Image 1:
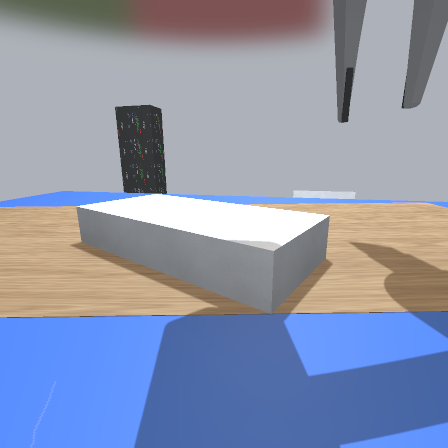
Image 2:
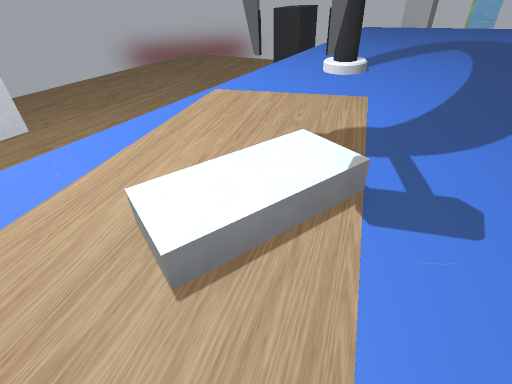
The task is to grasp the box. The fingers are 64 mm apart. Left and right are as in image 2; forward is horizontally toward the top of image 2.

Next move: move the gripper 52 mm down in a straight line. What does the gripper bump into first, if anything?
Nothing
